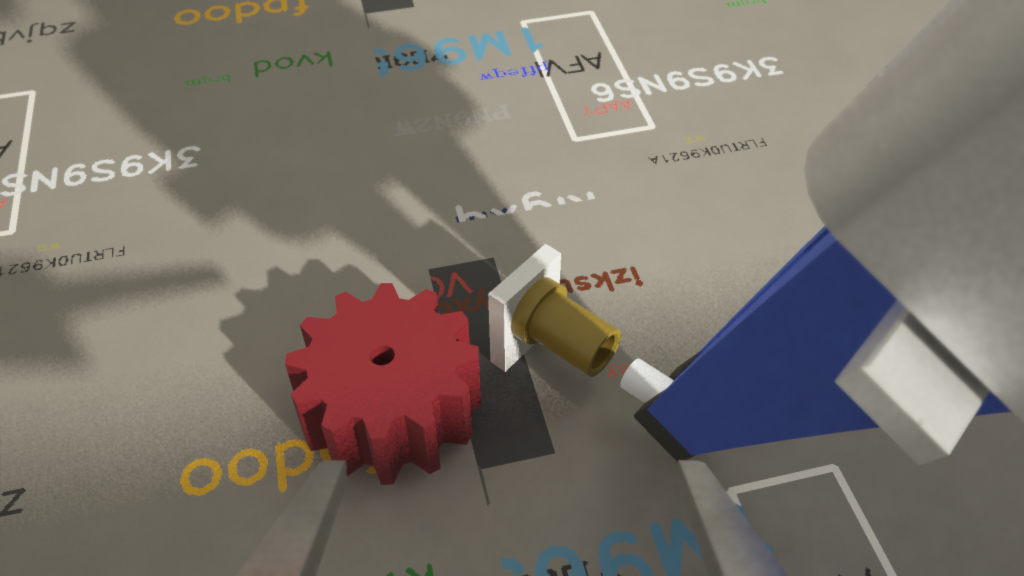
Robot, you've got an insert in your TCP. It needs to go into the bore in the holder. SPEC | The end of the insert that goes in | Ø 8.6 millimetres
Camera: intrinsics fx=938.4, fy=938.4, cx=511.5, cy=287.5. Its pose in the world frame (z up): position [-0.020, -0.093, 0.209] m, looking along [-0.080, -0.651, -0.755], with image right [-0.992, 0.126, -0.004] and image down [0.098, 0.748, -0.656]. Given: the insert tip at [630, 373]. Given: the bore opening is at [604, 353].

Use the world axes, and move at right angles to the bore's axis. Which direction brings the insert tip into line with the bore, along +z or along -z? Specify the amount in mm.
0.1 mm +z

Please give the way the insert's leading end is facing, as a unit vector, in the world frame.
[0.67, -0.74, 0.00]

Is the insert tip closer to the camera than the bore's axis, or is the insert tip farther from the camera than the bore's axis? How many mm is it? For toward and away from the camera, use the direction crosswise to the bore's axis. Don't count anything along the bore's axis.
0.3 mm closer

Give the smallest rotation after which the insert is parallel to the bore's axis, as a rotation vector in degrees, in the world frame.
[0, 0, 0]

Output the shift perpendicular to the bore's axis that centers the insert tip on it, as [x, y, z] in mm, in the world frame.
[-0.5, -0.5, 0.1]
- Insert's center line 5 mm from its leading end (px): [646, 383]
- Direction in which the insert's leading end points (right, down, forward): [-0.76, -0.49, 0.43]
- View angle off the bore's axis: 71.5 deg
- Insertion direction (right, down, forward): [-0.76, -0.49, 0.43]
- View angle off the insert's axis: 73.5 deg
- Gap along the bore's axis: 8.5 mm
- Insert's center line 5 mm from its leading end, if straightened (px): [646, 383]
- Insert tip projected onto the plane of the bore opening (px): [603, 355]
